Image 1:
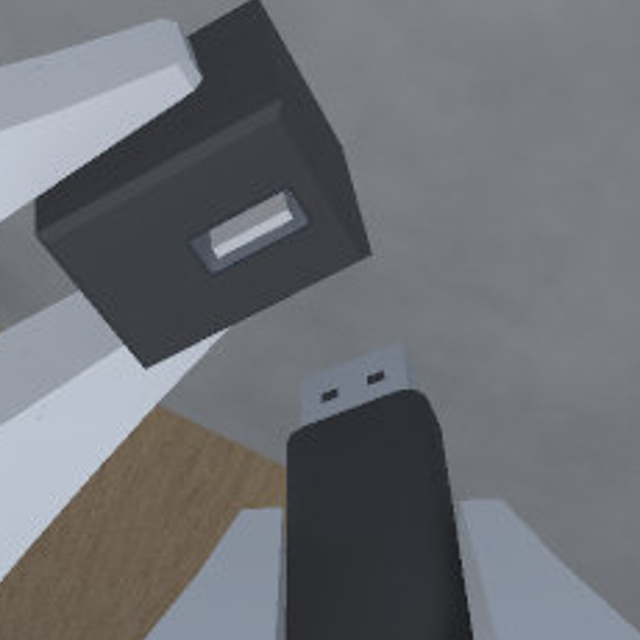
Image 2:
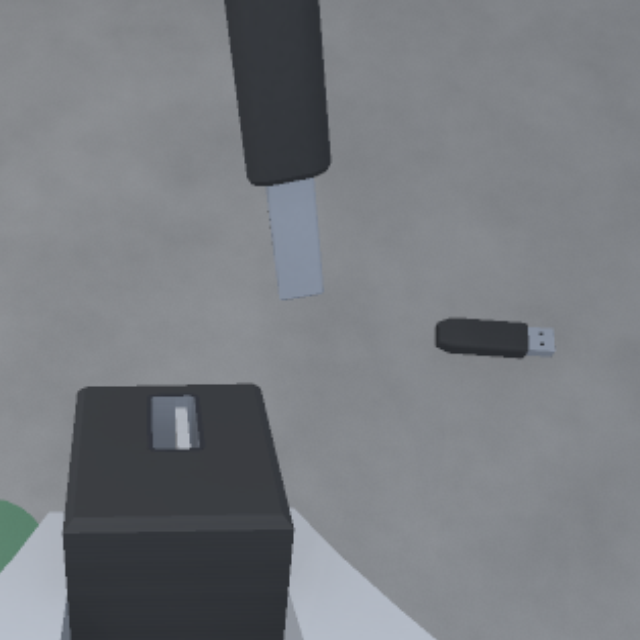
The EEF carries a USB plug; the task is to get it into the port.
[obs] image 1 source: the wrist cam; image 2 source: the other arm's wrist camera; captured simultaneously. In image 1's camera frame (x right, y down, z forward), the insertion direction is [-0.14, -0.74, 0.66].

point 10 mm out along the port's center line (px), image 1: (258, 285)

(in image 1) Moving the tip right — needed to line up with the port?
no

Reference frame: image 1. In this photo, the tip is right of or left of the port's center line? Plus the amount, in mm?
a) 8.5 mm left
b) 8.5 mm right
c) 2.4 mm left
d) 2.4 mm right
b

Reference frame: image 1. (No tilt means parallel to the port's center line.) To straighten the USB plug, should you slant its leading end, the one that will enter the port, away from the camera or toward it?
toward

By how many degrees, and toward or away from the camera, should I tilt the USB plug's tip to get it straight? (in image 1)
9 degrees, toward the camera.
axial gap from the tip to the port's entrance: 14.5 mm
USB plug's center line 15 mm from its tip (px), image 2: (282, 126)
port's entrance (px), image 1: (249, 232)
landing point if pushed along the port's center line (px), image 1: (340, 296)

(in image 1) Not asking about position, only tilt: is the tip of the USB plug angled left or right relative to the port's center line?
right

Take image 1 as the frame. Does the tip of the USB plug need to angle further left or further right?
Further left

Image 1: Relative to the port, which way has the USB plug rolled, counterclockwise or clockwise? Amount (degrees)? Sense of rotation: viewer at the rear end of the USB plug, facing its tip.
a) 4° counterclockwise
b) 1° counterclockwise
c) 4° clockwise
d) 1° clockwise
c

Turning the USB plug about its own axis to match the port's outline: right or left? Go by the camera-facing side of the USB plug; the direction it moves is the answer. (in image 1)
left

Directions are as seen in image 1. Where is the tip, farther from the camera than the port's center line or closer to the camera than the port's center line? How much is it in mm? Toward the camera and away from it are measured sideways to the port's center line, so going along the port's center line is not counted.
11.1 mm farther

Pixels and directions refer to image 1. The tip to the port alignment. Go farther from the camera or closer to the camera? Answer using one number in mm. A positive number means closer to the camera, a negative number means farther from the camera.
11.1
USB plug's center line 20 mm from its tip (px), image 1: (366, 481)
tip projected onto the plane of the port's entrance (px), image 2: (287, 399)
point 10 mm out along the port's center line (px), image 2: (174, 335)

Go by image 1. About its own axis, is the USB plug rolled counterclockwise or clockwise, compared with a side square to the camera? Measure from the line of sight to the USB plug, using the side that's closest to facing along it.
counterclockwise
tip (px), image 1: (359, 375)
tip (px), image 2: (297, 275)

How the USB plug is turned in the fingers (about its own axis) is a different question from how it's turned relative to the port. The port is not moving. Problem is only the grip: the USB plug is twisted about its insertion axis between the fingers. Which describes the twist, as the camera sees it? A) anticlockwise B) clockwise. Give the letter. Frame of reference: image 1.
A

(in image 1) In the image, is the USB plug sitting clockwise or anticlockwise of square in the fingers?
anticlockwise
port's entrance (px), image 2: (174, 421)
